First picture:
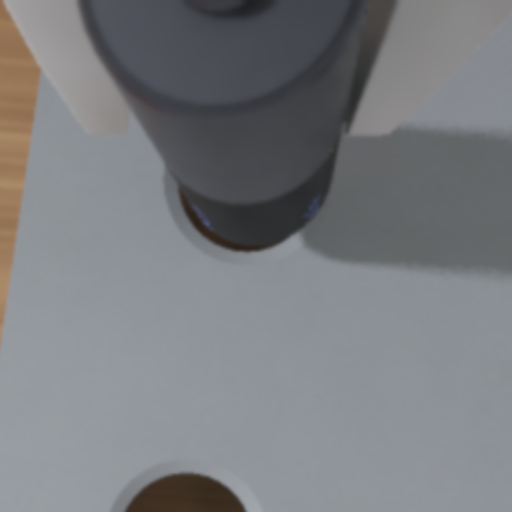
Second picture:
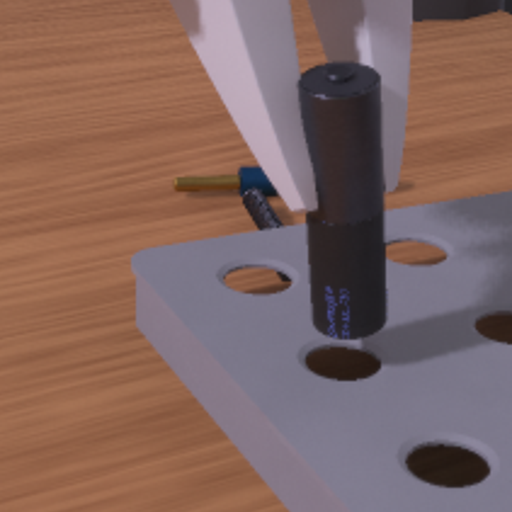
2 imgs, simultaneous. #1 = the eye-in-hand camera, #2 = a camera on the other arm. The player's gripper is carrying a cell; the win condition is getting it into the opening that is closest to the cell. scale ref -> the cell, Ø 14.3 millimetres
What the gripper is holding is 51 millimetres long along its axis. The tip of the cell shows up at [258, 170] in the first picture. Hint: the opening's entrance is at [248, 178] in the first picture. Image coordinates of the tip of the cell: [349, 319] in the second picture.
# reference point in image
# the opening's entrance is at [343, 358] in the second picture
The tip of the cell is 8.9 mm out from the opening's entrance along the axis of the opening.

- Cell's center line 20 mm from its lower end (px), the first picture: [248, 119]
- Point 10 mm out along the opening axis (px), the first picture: [260, 155]
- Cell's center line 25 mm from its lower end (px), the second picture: [344, 205]
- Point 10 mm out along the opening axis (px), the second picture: [346, 312]
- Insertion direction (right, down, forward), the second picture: [-0.05, 0.87, 0.49]
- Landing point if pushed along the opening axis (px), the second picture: [346, 360]
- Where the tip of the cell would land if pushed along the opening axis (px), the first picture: [248, 189]

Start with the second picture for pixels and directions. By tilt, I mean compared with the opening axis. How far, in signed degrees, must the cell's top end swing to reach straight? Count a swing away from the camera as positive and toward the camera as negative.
+7°

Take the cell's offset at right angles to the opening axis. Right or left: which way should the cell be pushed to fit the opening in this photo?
It should be pushed to the left.

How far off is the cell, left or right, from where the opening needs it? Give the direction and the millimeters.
0.7 mm right

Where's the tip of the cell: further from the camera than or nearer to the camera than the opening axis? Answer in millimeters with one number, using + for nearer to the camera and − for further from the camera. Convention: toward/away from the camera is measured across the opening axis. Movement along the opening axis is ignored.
0.9

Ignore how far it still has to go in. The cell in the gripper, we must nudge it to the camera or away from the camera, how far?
Away from the camera, 0.9 mm.

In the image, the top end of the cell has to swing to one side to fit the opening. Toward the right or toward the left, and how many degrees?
Toward the right, 5°

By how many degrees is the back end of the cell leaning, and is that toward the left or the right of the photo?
5°, toward the left.
